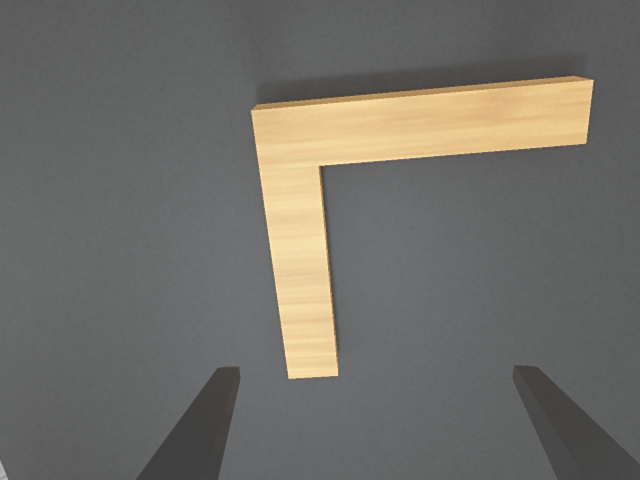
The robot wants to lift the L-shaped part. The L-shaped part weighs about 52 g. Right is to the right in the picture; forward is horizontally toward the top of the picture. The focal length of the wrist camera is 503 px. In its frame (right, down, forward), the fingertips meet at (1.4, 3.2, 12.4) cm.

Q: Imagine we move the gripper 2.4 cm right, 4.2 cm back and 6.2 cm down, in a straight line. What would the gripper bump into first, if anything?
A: Nothing
